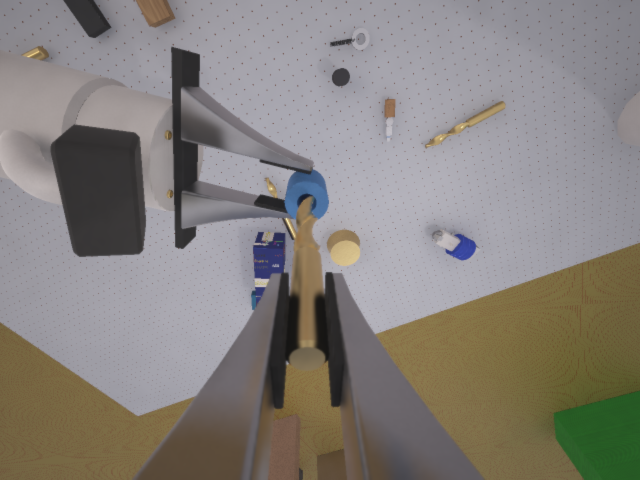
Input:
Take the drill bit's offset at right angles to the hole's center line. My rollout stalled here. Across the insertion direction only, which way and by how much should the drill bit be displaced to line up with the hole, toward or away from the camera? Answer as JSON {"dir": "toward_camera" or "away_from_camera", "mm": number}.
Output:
{"dir": "away_from_camera", "mm": 1.9}

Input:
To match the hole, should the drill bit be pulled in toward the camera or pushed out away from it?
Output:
Pushed out

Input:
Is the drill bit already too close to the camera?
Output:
Yes
